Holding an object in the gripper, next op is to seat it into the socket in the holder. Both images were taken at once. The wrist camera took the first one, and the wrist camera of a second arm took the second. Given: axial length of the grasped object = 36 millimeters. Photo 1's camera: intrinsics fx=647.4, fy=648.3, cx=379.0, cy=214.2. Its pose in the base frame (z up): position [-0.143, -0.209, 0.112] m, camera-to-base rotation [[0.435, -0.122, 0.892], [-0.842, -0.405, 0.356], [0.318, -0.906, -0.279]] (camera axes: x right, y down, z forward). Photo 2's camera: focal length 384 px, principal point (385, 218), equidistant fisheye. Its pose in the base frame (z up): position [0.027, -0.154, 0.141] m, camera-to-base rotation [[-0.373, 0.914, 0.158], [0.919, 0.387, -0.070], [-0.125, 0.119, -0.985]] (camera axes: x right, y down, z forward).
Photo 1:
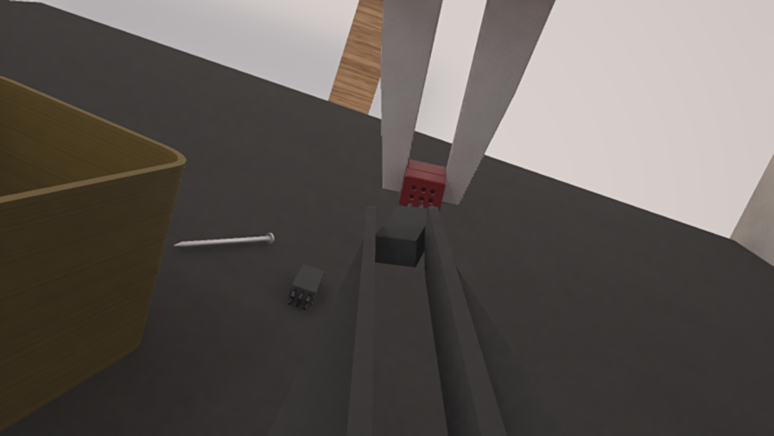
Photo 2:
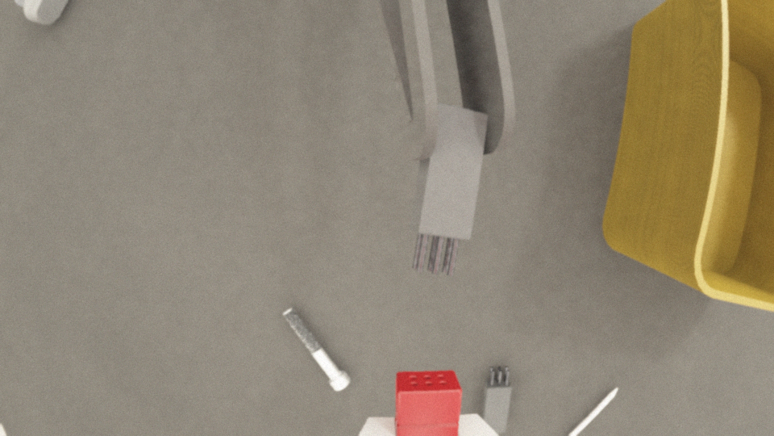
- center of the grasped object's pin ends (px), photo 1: (421, 211)
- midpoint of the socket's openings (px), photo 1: (422, 194)
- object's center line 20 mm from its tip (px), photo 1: (407, 232)
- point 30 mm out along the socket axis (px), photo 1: (418, 222)
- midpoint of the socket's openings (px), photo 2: (427, 380)
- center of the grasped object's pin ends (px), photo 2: (432, 272)
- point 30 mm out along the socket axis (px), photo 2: (431, 260)
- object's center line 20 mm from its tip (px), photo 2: (447, 181)
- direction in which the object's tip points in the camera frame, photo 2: [-0.16, 0.99, 0.04]
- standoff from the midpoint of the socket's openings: 28.0 mm
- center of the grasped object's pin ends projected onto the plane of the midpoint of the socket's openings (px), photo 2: (429, 386)
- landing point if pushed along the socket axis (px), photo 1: (424, 186)
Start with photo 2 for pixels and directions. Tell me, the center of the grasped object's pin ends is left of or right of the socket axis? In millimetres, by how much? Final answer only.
0.4 mm right
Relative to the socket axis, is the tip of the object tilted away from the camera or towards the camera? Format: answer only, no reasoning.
towards
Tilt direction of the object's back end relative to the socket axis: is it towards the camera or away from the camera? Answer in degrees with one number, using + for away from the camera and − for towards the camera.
+2
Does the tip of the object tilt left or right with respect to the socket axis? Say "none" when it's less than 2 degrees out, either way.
left
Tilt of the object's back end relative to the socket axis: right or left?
right
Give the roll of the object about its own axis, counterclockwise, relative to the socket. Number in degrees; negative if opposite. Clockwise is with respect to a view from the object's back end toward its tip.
+10
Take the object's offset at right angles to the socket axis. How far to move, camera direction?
3.2 mm away from the camera.
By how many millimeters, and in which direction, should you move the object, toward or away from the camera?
3.2 mm away from the camera
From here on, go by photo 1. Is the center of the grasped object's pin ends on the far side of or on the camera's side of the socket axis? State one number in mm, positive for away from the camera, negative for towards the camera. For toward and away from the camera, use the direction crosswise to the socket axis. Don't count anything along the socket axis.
-3.2
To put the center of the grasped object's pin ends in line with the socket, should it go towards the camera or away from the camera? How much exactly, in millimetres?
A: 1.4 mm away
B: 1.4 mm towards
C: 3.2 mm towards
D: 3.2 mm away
D
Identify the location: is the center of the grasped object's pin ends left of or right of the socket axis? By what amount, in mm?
0.3 mm right
